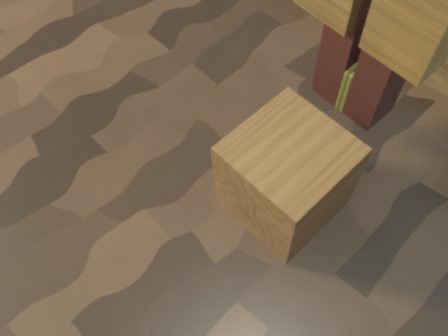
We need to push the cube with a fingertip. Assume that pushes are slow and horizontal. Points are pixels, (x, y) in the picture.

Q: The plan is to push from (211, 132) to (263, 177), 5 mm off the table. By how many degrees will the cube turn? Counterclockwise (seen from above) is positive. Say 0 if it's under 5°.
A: 0
